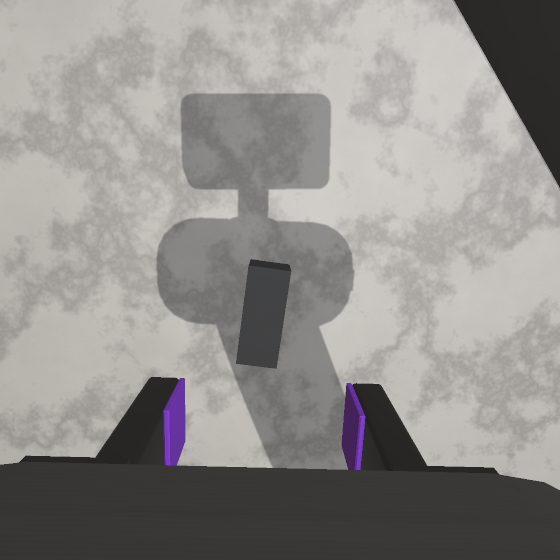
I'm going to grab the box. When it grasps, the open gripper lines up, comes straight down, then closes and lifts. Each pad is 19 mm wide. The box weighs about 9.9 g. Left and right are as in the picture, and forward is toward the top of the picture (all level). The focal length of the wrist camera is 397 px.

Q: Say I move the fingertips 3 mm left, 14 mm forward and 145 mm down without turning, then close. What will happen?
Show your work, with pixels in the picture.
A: Open fingertips: (230, 266) and (299, 269)
Their height above the table: 14 mm
Way in: clear.
The fingers overlap it by 10 mm from their tips.
Width at the pads: 25 mm
Once gripped, the pads press on it head-on.
Weight: about 9.9 g
Center of mass: (263, 312), 28 mm horizontally from the middle of where it's gripped
The pads can hold that.
Answer: It's held firmly, and lifts cleanly.

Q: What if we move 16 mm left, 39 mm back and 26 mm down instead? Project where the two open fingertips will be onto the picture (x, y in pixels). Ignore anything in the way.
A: (160, 470) and (281, 473)

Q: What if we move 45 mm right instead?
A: (351, 408) and (507, 412)
